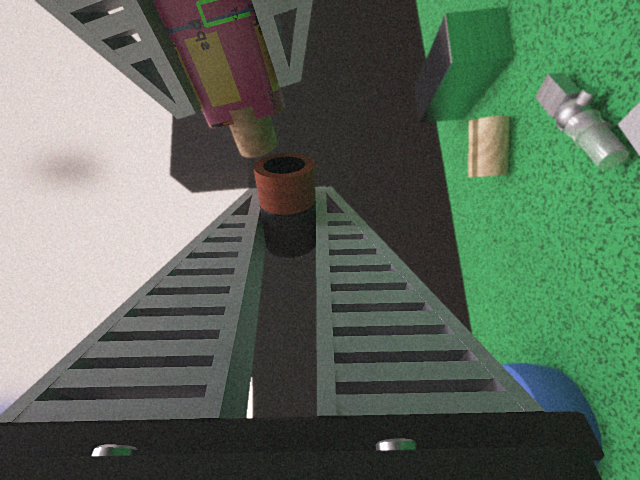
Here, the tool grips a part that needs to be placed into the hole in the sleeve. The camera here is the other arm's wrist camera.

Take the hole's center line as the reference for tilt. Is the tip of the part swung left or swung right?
It's swung right.

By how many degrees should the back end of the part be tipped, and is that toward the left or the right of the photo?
11.4°, toward the right.

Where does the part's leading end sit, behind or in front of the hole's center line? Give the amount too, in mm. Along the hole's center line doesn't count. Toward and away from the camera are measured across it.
behind, 7.8 mm

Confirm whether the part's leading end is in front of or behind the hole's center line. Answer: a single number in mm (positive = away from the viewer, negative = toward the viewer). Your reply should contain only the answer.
7.8

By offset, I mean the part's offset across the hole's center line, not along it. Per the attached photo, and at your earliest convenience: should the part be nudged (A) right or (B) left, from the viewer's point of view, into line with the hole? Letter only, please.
A

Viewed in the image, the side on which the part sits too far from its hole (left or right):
Left

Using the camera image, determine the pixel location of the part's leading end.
(259,148)

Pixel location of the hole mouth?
(284,164)

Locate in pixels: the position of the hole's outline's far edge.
(282,156)

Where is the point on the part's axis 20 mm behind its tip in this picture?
(228,62)

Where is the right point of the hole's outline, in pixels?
(305,162)

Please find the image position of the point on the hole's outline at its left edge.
(263,166)

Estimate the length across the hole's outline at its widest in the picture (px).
42 px

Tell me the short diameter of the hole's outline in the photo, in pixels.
17 px

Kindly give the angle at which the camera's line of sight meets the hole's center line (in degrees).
66.6 degrees

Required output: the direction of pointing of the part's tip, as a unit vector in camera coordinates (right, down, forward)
[0.21, 0.73, 0.65]

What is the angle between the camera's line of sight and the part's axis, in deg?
68.1 degrees

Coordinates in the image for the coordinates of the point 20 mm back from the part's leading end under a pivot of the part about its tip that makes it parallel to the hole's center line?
(247,59)

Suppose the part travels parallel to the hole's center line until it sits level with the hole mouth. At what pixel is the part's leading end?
(260,154)

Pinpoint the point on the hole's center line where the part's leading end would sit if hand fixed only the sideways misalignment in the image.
(283,158)
